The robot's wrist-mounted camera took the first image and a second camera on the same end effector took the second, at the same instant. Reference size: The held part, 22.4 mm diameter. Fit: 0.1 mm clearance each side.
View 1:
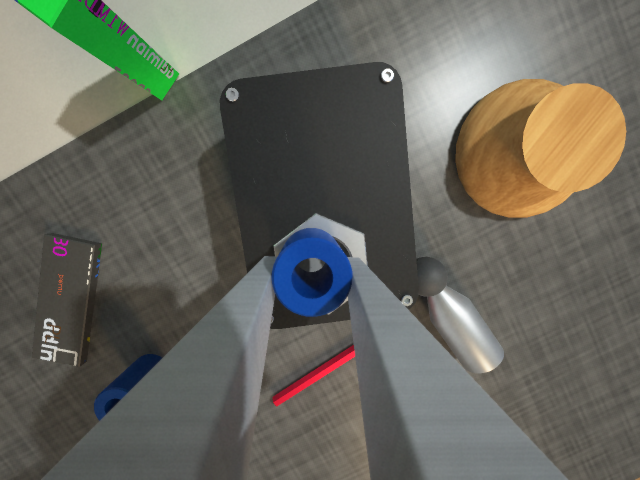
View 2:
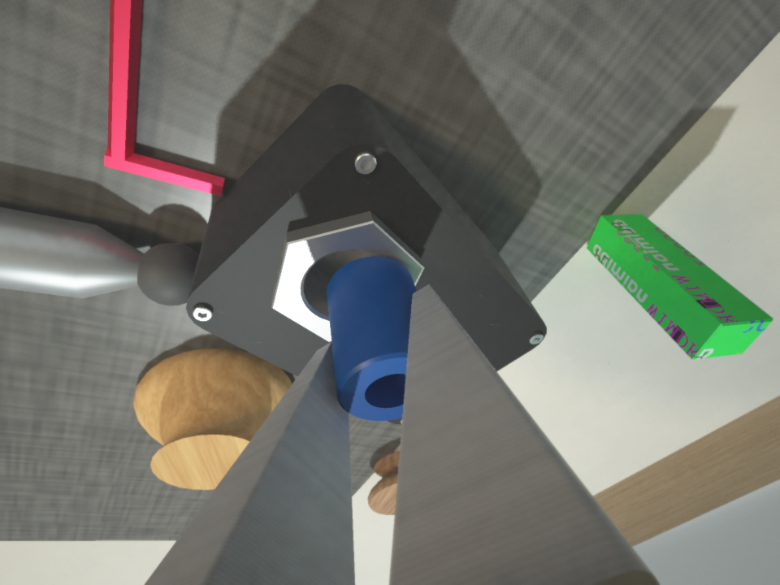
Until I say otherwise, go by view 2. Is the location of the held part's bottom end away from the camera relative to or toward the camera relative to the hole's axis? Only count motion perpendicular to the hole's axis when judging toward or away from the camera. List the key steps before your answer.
View 2: leading end at [370, 291], hole at [348, 288]
View 1: leading end at [311, 257], hole at [322, 265]
Let g be the gap along the axis, d the offset away from view 2's camera, and s the offset to the right in view 2
s ≈ 5.4 mm
In view 2 it looks 1.7 mm out along the axis: 0.65 g + 0.76 d - 0.03 s = 1.7
In view 1 it looks -3.8 mm out along the axis: 0.23 g - 0.8 d - 0.56 s = -3.8
Solving: g = 1.3 mm, d = 1.3 mm
So: away
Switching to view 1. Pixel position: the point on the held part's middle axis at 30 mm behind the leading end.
[312, 277]
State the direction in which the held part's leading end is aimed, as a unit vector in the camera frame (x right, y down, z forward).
[-0.04, -0.13, 0.99]
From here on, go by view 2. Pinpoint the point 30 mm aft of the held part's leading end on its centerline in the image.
[392, 388]
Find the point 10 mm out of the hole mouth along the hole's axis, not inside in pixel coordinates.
[353, 315]
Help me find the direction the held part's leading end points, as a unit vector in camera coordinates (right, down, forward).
[-0.18, -0.66, 0.73]
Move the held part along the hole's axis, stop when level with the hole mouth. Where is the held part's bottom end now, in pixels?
[370, 288]
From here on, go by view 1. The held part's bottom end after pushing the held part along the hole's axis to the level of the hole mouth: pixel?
[311, 256]
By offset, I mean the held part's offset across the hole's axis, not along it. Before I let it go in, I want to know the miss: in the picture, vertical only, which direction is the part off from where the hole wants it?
Up
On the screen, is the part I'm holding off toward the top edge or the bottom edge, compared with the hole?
top
